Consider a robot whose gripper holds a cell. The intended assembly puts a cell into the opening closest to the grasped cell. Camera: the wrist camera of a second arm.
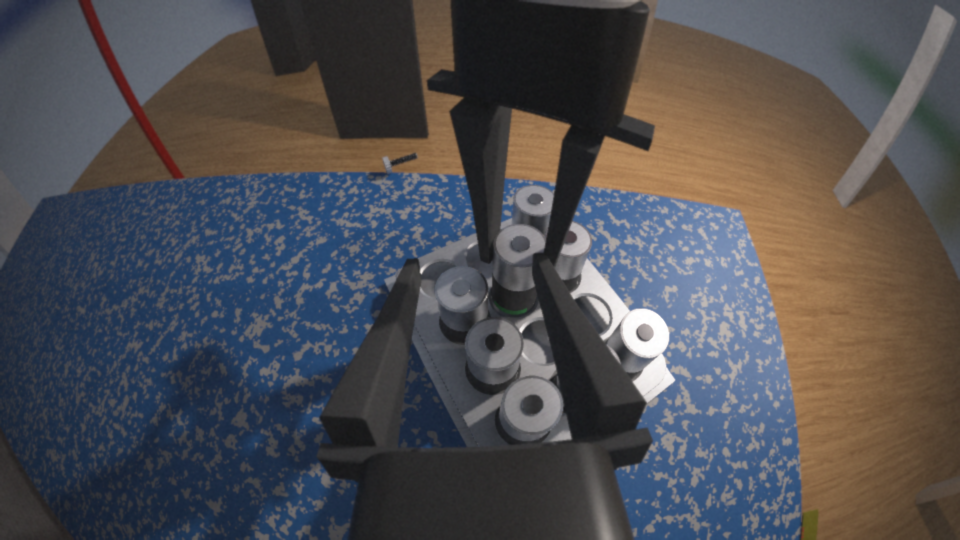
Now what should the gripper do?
It's lined up and straight, so push it straight in.
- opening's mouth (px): (513, 296)
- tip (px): (513, 294)
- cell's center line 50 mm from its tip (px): (519, 254)
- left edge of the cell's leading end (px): (491, 291)
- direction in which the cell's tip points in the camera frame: [0.01, 0.55, 0.83]
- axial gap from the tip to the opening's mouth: 3.0 mm
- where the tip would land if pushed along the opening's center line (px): (513, 296)
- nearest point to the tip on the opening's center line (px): (514, 294)
